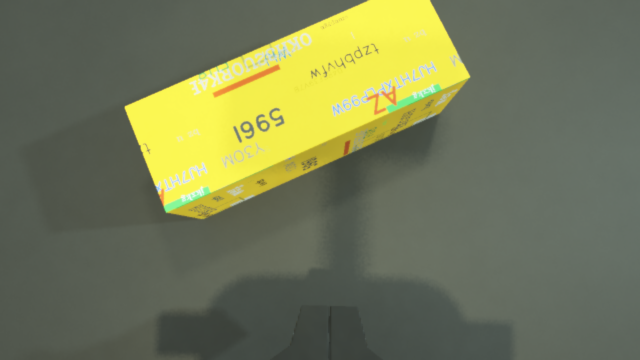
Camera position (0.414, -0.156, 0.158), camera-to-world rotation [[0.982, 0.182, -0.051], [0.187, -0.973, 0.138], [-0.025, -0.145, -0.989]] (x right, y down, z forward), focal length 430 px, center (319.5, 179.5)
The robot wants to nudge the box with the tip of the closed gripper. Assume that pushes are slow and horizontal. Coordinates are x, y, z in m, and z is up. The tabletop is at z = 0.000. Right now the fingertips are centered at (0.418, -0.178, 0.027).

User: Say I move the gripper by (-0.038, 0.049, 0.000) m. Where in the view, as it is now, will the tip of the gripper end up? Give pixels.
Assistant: (237, 138)

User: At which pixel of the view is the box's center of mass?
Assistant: (300, 110)

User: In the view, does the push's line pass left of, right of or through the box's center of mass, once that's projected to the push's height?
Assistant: Left of it

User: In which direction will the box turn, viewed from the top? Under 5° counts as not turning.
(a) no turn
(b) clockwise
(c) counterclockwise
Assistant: b
